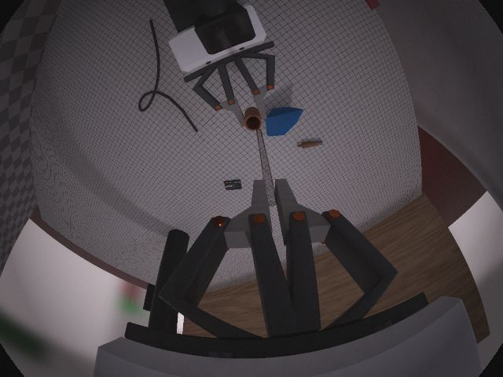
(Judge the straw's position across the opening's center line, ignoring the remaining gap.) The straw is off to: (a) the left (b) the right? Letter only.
b
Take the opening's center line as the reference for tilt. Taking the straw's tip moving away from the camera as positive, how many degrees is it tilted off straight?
2°
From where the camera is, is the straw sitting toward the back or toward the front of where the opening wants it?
back
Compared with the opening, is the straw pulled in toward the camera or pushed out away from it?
Pushed out
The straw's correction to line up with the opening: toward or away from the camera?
Toward
